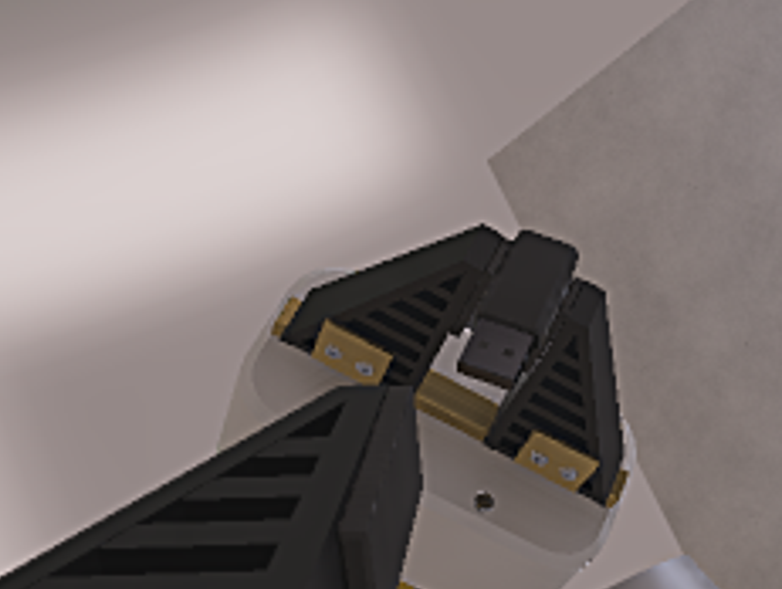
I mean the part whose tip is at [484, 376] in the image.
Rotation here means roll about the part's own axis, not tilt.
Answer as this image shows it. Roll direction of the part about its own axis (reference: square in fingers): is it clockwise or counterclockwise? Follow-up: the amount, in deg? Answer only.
Counterclockwise, 15°
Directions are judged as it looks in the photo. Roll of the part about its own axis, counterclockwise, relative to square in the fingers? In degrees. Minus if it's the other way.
15
